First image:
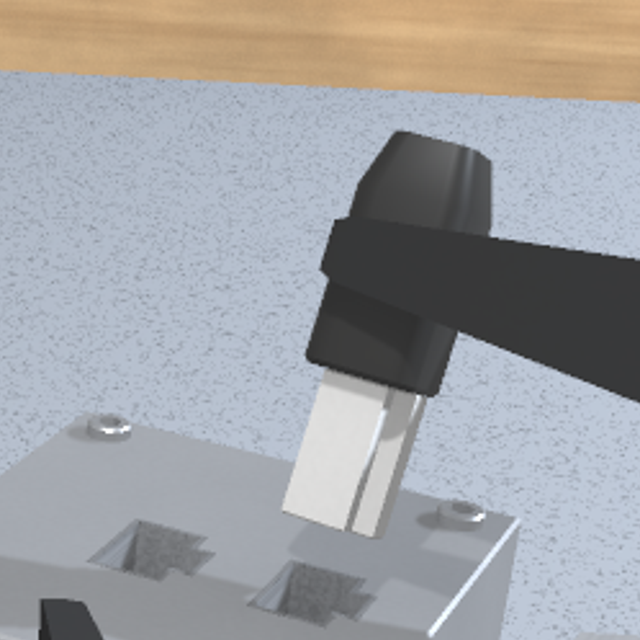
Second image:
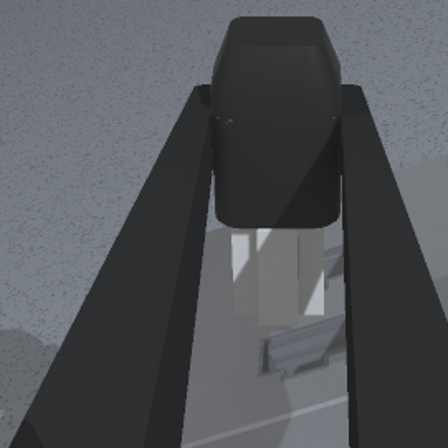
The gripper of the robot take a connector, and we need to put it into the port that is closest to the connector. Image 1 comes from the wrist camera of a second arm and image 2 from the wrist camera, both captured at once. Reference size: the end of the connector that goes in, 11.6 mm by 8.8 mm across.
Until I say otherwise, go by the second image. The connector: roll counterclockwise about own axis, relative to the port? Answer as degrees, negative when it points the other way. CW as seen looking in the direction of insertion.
0

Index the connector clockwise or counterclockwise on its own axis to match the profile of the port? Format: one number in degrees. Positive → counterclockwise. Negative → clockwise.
0

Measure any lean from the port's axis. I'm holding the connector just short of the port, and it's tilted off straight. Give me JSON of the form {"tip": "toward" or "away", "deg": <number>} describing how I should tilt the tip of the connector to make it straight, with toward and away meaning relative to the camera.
{"tip": "toward", "deg": 10}

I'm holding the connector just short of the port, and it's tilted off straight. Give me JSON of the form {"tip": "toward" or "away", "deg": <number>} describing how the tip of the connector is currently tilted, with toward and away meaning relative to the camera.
{"tip": "away", "deg": 10}

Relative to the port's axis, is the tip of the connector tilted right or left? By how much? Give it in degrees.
19 deg left

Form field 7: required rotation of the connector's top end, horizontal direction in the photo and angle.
Left, 19°

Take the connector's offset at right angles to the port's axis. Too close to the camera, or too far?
Too close.

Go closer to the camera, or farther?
Farther.
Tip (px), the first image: [325, 522]
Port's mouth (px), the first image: [307, 592]
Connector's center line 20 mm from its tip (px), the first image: [385, 332]
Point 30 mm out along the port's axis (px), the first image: [347, 317]
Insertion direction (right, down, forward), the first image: [-0.05, 0.92, 0.39]
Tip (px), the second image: [279, 300]
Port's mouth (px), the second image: [305, 344]
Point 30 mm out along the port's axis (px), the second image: [220, 158]
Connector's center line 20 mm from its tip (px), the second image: [277, 170]
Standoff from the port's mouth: 8 mm
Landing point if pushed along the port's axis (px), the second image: [302, 349]
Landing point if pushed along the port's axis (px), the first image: [315, 596]

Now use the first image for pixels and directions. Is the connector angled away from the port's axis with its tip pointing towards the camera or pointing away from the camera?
Towards

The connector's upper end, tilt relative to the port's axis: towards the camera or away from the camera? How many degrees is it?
19 deg away
